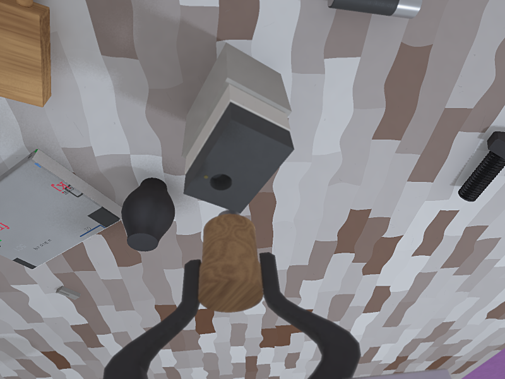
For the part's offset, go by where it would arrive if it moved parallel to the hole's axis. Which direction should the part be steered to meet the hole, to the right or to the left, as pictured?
It should be steered to the left.

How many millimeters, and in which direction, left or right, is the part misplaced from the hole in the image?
3.7 mm, right

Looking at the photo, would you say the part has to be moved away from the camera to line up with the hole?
Yes

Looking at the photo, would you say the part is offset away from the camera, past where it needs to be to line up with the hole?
No

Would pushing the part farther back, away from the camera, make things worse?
No
